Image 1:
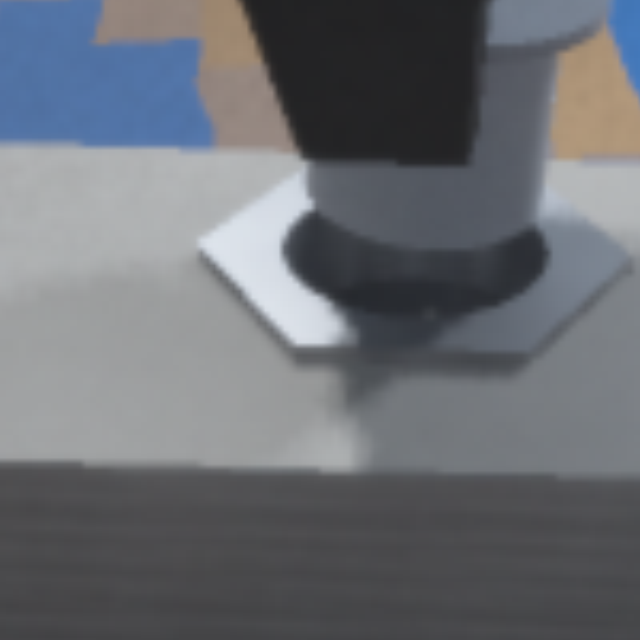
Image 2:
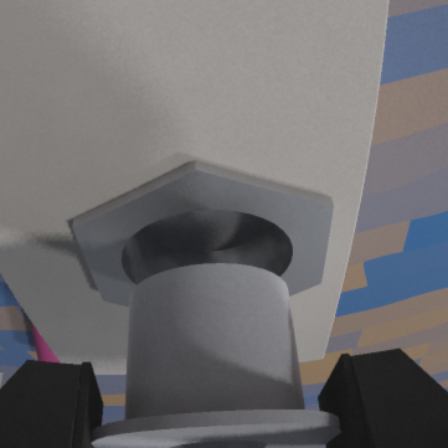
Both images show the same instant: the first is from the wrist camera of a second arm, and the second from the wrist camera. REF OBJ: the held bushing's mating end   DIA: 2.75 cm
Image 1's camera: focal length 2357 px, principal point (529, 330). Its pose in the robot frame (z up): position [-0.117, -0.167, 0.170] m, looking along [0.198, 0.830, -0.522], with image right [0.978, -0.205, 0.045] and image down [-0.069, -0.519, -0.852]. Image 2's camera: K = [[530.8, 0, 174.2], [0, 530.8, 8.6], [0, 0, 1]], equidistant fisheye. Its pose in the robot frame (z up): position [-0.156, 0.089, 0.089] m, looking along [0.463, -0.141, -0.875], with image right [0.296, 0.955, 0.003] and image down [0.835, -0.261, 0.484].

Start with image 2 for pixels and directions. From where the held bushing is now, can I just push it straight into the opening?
Not yet. Swing the held bushing's tail end 4° toward the camera, pivoting on its leading end. Then guide it straight in.
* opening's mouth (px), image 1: (416, 248)
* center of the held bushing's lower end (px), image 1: (423, 190)
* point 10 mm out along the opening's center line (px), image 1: (417, 173)
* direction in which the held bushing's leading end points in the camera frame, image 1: [-0.11, 0.85, 0.52]
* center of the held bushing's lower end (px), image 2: (209, 300)
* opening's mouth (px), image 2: (207, 262)
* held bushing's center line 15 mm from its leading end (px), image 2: (213, 379)
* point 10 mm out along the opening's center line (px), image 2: (210, 309)
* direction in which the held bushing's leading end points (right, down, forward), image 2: [-0.01, -0.54, 0.84]
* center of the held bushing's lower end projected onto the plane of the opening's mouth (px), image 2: (207, 264)
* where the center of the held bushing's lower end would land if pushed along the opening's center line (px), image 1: (422, 249)
